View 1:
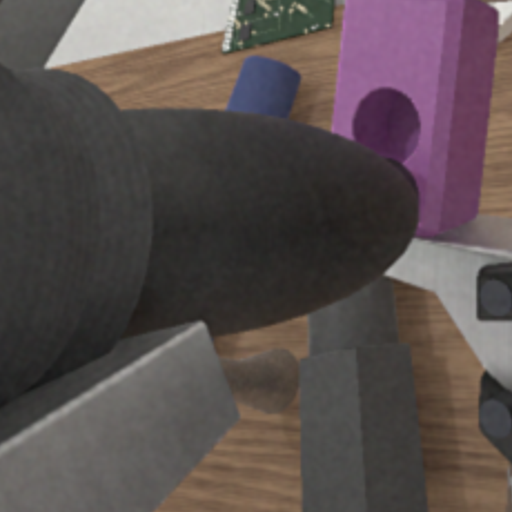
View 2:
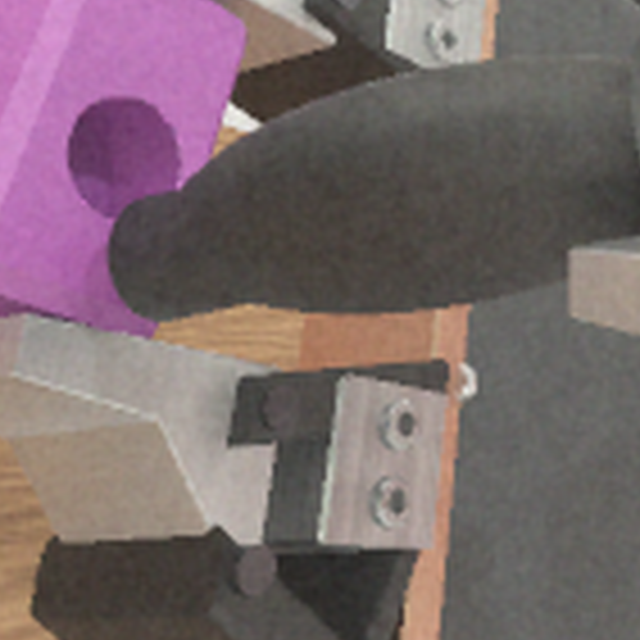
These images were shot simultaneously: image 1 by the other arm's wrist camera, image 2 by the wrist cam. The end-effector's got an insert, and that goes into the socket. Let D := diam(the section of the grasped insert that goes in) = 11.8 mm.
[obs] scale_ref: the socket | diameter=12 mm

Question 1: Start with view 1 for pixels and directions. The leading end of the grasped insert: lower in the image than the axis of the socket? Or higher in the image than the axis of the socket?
Lower

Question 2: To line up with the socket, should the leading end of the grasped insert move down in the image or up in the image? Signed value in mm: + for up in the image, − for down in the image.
10.1

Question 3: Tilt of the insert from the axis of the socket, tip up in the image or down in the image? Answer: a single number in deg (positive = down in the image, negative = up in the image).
5

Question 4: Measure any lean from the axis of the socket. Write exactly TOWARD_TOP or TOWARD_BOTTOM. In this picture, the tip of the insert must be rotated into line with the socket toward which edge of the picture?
TOWARD_TOP

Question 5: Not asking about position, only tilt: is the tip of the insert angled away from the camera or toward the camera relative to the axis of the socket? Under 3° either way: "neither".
Away

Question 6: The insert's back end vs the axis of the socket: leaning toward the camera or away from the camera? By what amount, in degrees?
Toward, 10°
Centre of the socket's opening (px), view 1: [385, 127]
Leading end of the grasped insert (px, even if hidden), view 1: [382, 198]
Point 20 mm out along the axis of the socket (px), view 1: [292, 132]
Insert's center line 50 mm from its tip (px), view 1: [35, 229]
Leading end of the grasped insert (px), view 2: [154, 259]
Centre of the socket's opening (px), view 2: [128, 158]
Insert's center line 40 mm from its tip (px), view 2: [553, 167]
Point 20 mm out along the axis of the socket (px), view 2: [285, 122]
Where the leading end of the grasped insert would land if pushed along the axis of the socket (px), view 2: [124, 264]
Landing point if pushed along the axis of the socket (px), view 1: [396, 195]
